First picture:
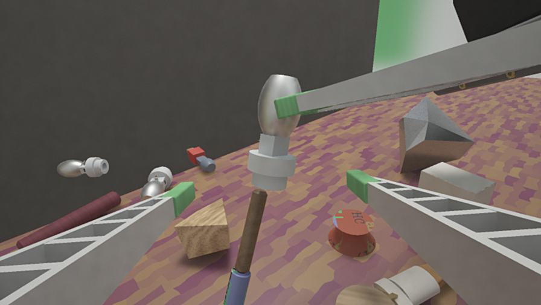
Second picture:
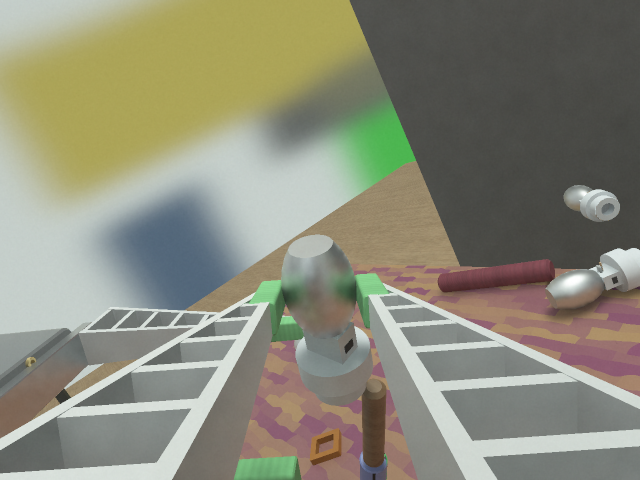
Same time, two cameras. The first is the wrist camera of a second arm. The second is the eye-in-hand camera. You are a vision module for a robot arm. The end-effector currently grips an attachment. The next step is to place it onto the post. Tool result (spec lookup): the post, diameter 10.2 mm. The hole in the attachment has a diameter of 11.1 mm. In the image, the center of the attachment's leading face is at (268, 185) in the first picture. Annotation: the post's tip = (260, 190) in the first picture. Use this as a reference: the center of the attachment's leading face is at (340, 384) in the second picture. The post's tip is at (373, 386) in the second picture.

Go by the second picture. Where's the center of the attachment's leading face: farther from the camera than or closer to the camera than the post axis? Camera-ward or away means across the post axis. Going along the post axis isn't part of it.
closer
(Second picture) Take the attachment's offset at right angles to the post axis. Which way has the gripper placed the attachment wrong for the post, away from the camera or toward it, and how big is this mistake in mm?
Toward the camera, 3.9 mm.
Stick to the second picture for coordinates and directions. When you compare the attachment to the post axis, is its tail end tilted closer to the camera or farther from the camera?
farther
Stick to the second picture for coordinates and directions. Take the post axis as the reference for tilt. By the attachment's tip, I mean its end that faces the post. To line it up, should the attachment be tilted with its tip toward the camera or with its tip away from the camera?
Tilt it 5° with its tip away from the camera.
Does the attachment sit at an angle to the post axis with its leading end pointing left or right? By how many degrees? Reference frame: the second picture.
right, 7°
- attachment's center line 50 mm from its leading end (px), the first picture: (280, 101)
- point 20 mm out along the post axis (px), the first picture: (267, 160)
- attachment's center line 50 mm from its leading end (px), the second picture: (317, 280)
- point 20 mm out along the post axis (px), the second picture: (374, 352)
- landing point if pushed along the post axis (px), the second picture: (340, 394)
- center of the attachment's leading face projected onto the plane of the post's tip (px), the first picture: (266, 195)
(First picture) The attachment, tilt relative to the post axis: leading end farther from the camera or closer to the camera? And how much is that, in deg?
farther, 7°
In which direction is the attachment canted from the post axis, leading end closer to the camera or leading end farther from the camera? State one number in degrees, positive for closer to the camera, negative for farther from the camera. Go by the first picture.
-7
